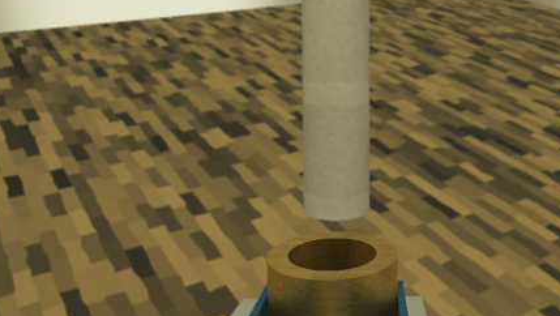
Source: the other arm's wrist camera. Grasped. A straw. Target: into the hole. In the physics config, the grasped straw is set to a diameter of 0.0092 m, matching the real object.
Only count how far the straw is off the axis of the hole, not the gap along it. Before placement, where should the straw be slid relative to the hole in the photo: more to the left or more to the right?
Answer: It should be slid more to the left.

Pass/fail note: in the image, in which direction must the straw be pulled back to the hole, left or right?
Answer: Left

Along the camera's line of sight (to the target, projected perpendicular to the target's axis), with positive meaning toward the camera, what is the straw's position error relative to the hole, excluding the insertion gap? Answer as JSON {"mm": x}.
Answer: {"mm": 1.7}

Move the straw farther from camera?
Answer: Yes

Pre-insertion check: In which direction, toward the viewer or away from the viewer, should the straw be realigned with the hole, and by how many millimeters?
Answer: Away from the viewer, 1.7 mm
